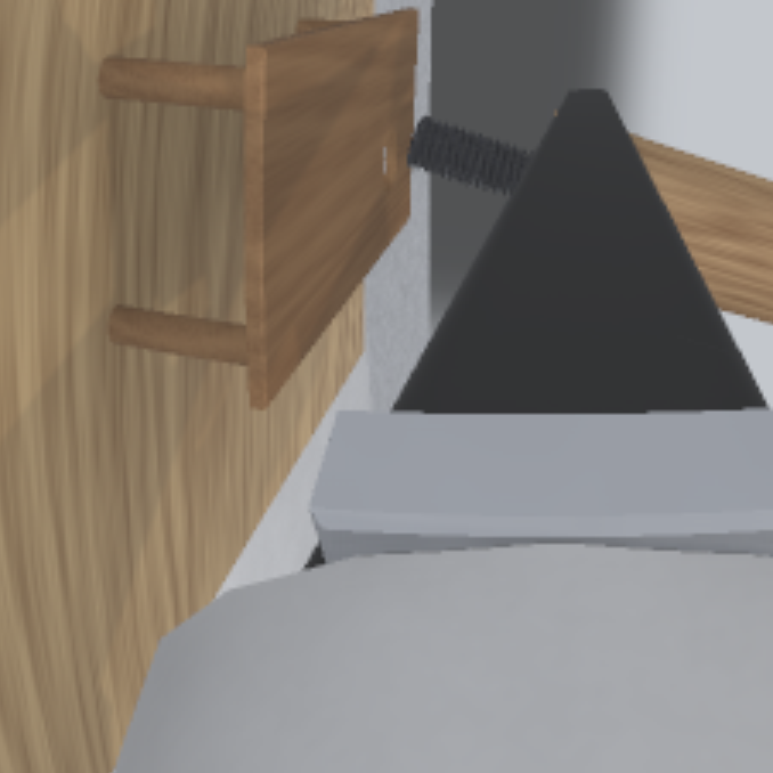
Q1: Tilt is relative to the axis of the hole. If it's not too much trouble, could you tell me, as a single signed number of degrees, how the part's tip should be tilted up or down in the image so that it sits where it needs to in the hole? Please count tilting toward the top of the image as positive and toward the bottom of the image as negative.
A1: -13°
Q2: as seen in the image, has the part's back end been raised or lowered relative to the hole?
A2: it's been lowered.
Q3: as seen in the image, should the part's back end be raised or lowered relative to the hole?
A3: it should be raised.
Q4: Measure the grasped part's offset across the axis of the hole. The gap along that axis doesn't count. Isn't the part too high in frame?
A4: Yes
